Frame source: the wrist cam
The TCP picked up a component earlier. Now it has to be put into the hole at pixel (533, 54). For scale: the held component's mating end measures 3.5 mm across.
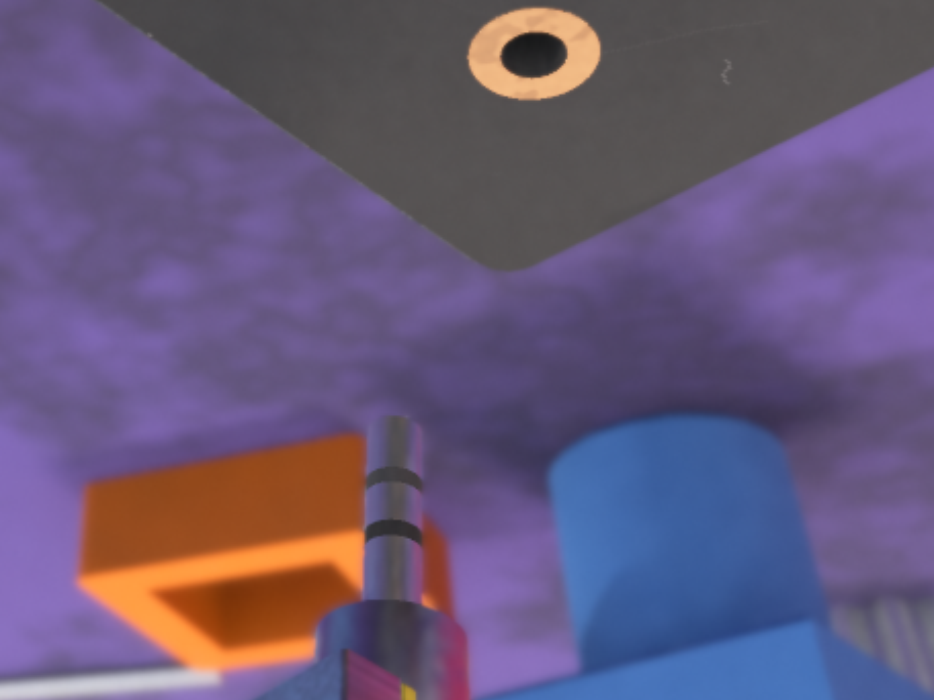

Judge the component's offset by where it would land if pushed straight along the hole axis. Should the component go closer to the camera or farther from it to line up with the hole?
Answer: Closer
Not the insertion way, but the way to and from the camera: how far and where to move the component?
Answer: 22.6 mm closer to the camera
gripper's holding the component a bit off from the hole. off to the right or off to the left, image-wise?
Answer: to the left
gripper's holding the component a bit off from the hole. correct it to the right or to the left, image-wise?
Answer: to the right
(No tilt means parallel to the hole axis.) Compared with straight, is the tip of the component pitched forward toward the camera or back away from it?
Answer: The tip is pitched back away from the camera.
